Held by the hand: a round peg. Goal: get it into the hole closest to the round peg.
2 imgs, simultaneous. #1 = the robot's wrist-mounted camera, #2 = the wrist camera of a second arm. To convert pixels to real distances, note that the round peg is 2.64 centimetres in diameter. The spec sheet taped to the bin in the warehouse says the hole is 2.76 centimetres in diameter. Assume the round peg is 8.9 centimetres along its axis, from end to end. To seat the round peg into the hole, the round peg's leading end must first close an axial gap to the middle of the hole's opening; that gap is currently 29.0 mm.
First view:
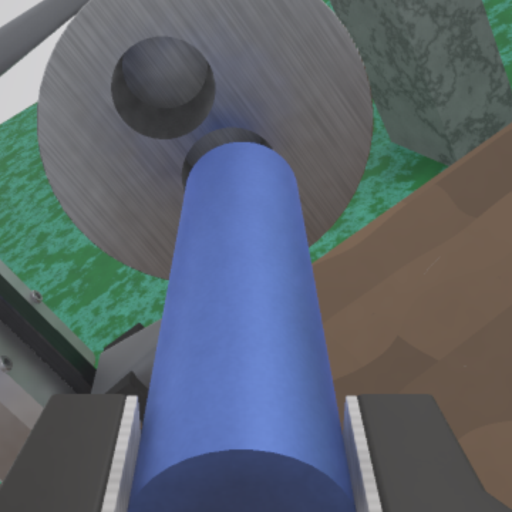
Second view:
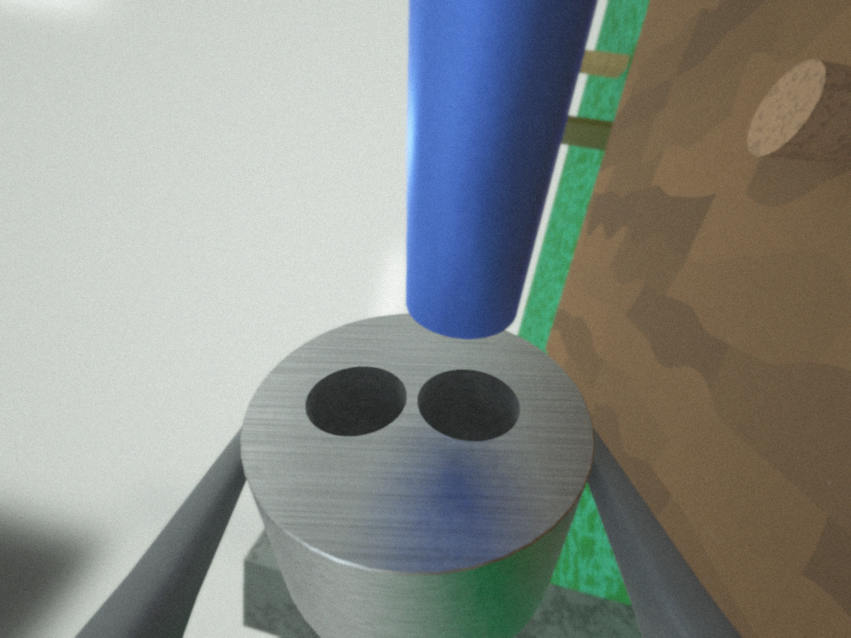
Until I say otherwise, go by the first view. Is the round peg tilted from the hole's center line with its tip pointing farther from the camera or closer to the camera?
Closer
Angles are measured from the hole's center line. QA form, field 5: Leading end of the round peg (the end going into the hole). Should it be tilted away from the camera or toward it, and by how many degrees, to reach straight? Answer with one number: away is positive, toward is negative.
5.1°
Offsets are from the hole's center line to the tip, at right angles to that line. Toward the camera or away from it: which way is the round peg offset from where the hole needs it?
Toward
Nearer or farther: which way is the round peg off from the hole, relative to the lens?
Nearer
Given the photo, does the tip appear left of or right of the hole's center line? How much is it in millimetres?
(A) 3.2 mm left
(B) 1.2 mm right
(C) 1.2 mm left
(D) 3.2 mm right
B
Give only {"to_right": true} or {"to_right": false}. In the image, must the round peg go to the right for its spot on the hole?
{"to_right": false}
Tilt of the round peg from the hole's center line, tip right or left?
Right
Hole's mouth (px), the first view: [231, 175]
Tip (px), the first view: [241, 194]
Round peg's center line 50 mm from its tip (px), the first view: [241, 324]
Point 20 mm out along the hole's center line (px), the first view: [238, 199]
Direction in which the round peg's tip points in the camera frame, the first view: [0.00, -0.40, 0.92]
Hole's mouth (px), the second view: [467, 401]
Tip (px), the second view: [461, 301]
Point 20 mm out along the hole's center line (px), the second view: [473, 339]
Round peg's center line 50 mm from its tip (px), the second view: [495, 34]
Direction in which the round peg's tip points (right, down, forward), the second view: [-0.03, 0.77, 0.63]
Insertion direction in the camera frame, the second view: [0.00, 0.86, 0.51]
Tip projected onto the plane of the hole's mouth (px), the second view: [454, 394]
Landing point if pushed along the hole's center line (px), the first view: [231, 160]
